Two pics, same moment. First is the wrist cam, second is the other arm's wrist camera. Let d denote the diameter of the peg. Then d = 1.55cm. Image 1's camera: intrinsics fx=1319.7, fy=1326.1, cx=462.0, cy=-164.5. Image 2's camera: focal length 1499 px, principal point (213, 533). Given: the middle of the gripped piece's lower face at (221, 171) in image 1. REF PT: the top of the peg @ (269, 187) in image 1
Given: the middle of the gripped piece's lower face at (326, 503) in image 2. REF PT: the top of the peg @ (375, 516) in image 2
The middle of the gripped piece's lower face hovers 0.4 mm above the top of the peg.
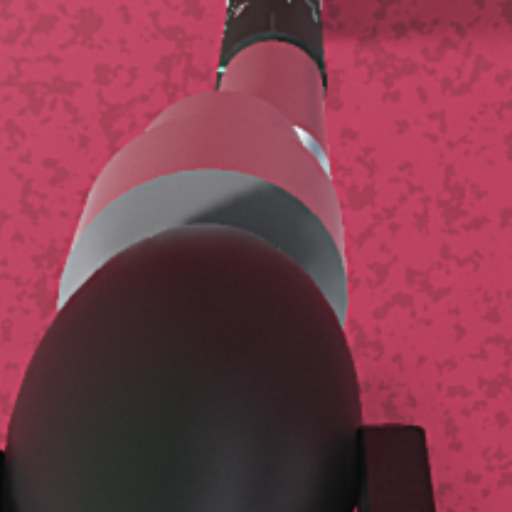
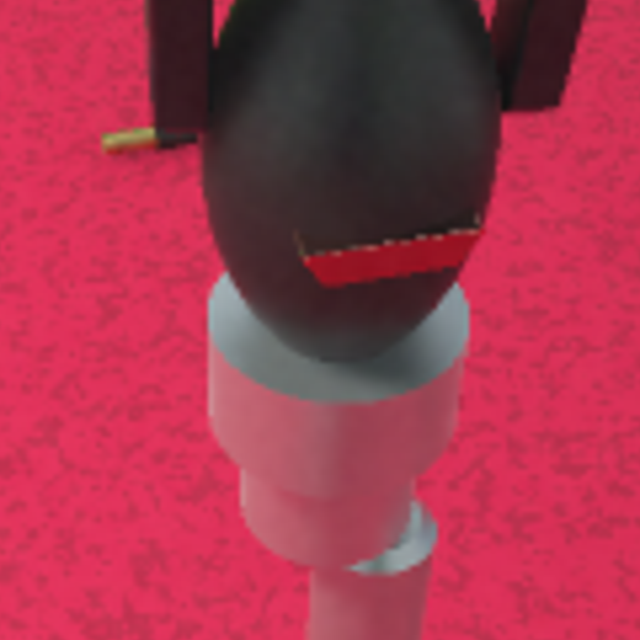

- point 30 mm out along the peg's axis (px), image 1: (265, 308)
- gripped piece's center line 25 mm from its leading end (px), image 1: (208, 274)
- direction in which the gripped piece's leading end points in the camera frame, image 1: [-0.13, -0.18, 0.98]
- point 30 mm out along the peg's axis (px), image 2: (394, 327)
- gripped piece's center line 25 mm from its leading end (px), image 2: (335, 353)
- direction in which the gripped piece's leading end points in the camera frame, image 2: [0.02, 0.66, 0.75]
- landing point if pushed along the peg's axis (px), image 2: (326, 506)
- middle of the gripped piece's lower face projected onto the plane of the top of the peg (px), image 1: (221, 170)

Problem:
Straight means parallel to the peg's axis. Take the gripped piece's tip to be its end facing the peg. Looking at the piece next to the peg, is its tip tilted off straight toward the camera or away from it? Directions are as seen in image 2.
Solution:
Its tip is tilted off away from the camera.

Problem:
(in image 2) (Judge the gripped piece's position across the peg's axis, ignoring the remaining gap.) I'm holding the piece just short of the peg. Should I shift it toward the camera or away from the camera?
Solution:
I should shift it toward the camera.

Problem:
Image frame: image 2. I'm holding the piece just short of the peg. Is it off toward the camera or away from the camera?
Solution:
It's off away from the camera.

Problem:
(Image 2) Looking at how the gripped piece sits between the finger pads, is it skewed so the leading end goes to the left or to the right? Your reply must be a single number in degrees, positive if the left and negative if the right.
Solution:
-0.6

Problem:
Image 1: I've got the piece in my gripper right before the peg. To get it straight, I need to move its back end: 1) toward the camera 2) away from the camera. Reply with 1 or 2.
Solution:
1
